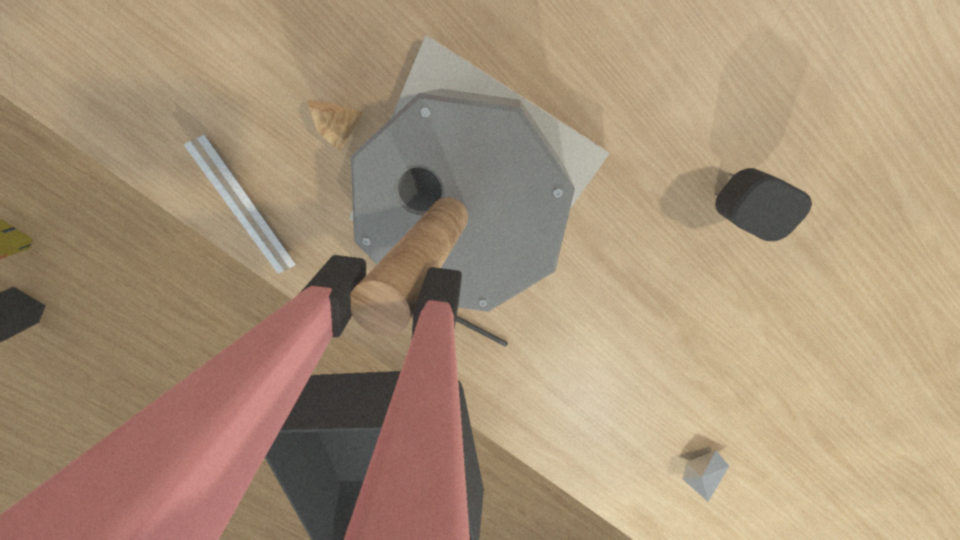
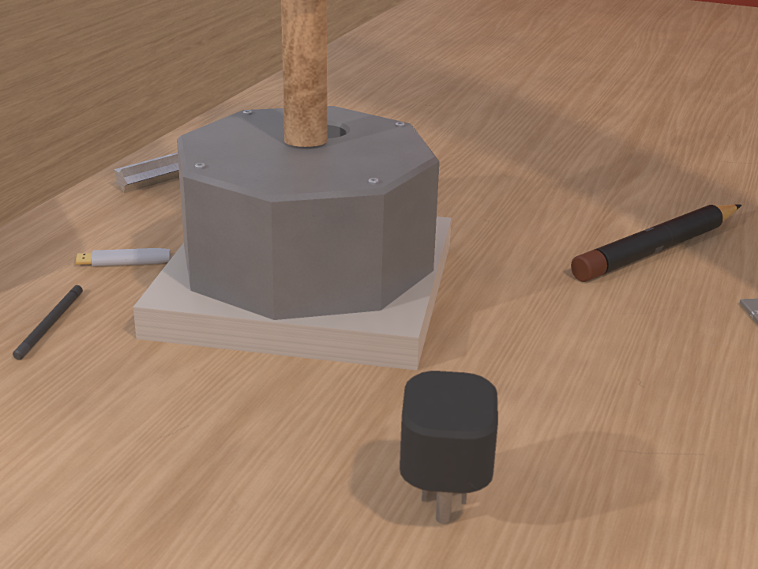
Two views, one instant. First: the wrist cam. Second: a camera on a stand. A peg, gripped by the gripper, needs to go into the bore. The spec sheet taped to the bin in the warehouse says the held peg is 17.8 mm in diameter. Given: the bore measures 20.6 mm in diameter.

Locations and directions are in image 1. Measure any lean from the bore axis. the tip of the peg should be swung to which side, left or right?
left
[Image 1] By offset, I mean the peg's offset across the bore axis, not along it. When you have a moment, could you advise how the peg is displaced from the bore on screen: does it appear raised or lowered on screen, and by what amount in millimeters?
Lowered, 11.3 mm
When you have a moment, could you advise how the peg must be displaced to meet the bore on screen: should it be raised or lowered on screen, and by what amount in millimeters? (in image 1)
Raised, 11.3 mm
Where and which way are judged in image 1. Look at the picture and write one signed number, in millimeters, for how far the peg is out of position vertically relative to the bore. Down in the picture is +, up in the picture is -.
+11.3 mm
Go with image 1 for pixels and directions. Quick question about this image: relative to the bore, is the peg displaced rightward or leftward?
It's displaced rightward.
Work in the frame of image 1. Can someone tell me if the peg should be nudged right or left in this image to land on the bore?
It should be nudged left.
